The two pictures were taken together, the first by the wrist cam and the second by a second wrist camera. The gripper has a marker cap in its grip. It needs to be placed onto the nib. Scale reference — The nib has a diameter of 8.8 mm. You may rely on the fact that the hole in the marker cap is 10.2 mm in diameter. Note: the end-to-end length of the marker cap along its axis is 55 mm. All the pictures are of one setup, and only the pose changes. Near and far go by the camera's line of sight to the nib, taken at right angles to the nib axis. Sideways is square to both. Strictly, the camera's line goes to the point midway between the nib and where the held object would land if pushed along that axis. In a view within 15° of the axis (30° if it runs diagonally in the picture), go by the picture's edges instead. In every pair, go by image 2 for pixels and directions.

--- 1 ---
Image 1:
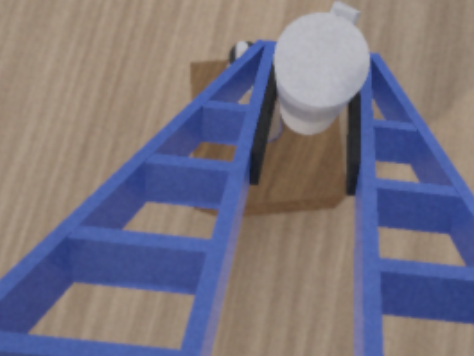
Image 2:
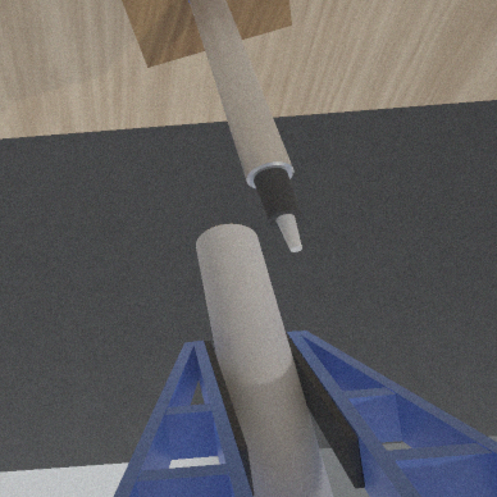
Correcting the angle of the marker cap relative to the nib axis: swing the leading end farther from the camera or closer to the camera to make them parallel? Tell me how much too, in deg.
6.2° closer
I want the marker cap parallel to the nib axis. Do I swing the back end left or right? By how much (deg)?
0.7° right

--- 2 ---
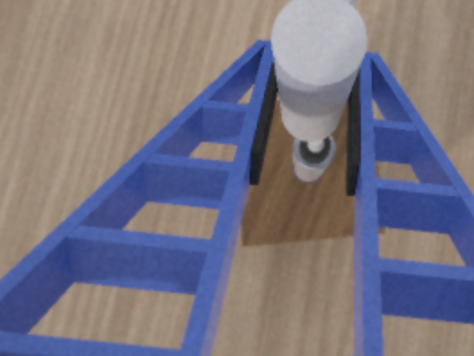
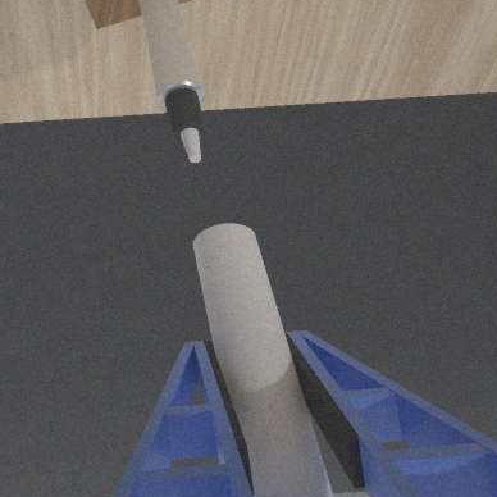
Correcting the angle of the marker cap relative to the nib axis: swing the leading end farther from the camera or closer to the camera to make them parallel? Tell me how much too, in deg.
1.7° farther
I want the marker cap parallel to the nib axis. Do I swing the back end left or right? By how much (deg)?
0.1° left

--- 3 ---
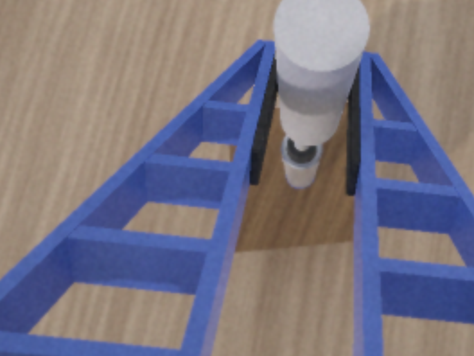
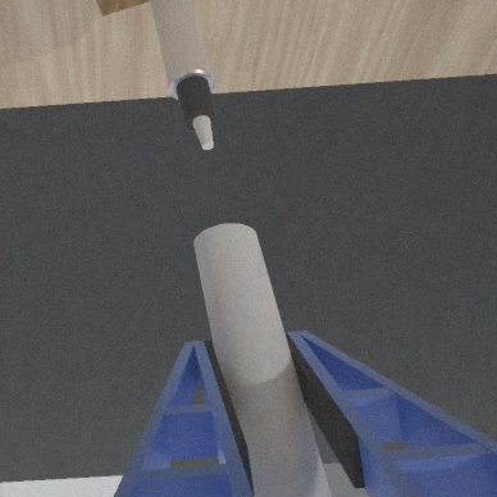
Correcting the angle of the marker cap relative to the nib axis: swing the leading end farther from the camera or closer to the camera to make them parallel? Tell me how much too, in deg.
2.6° farther
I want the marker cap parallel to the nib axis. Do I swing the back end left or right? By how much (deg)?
0.7° right
